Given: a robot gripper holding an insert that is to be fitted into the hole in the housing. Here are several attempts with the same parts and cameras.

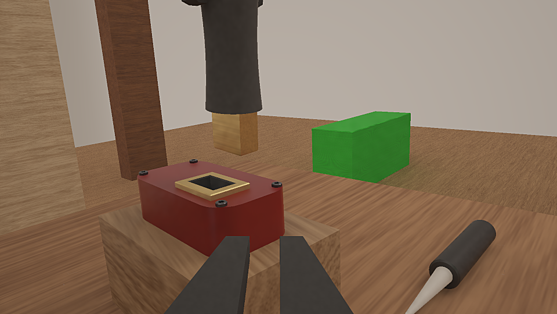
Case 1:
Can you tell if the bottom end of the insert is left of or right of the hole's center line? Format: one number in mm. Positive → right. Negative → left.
12.5

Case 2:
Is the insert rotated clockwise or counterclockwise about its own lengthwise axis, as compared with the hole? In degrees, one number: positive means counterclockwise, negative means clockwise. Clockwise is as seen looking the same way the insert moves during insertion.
3
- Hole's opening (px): [211, 182]
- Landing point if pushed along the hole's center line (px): [237, 175]

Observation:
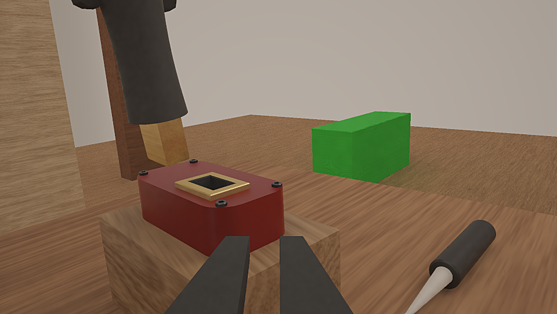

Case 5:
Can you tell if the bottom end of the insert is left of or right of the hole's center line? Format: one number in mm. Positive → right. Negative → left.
-17.9

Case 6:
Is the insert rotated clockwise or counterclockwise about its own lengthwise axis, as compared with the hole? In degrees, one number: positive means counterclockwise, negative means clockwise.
-2
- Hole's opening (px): [211, 182]
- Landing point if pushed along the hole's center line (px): [171, 184]

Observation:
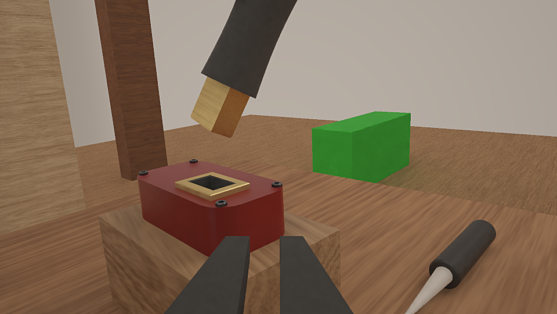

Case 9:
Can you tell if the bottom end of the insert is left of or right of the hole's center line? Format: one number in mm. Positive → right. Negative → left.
1.6

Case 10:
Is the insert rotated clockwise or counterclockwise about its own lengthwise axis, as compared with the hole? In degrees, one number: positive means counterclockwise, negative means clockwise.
-3
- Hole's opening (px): [211, 182]
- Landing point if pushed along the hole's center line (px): [215, 183]

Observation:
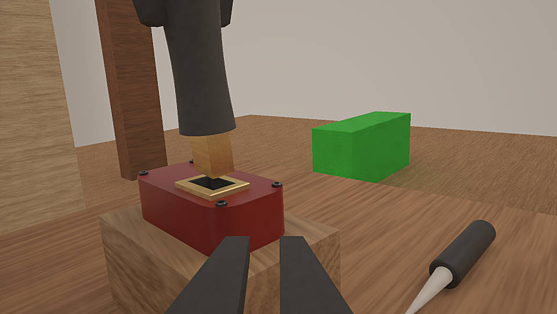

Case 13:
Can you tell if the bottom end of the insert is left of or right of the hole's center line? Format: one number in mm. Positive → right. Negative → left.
1.7

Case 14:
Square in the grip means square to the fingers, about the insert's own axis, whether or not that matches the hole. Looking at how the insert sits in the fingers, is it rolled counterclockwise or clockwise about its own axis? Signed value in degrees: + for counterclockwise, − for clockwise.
-9

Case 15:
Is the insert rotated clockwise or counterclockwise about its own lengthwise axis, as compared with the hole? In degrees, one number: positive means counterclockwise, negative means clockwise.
-9
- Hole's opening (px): [211, 182]
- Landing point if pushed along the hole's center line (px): [215, 181]

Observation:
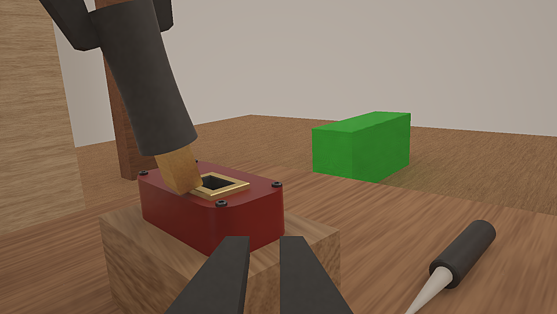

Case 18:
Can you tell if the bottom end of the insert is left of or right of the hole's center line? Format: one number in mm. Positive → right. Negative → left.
-12.2

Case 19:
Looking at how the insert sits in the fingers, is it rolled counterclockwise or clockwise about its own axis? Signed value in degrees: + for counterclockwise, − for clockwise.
-10

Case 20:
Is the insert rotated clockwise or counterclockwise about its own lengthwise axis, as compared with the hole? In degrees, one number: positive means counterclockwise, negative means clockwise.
-10
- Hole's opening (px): [211, 182]
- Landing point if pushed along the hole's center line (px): [184, 188]

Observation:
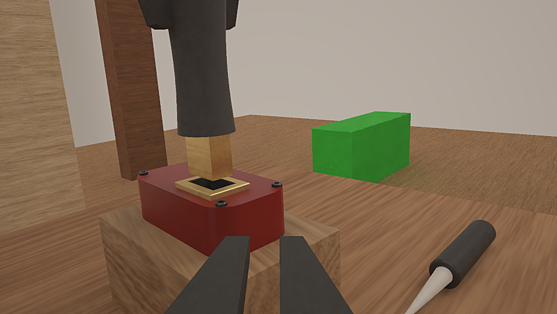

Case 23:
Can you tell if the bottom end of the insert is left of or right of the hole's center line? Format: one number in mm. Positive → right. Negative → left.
0.0

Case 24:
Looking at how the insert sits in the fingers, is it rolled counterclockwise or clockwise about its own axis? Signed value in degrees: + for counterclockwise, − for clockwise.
0

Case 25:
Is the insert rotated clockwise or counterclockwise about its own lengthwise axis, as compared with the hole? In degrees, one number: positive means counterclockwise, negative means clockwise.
0
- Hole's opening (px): [211, 182]
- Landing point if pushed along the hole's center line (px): [211, 182]

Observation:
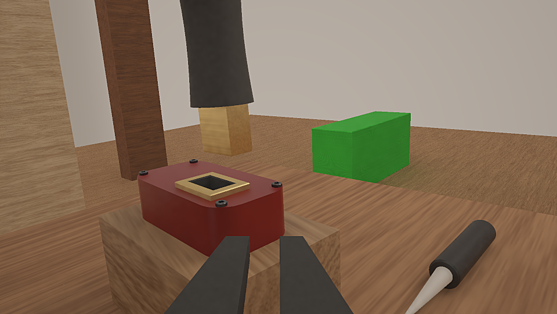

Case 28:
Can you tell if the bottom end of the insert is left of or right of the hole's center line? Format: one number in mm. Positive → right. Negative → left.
8.2

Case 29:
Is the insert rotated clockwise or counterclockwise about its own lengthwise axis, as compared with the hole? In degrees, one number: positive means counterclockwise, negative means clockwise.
1
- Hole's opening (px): [211, 182]
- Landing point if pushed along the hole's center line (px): [230, 189]

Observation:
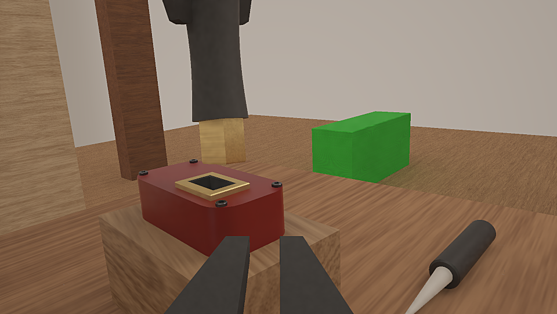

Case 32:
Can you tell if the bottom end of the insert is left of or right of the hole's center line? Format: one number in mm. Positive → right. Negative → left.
6.4

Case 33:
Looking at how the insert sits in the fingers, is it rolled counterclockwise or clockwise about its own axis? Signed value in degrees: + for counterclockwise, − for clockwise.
0

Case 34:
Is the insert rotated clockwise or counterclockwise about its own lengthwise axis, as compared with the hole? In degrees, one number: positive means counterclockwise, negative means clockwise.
0
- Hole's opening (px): [211, 182]
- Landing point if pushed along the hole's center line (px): [225, 179]
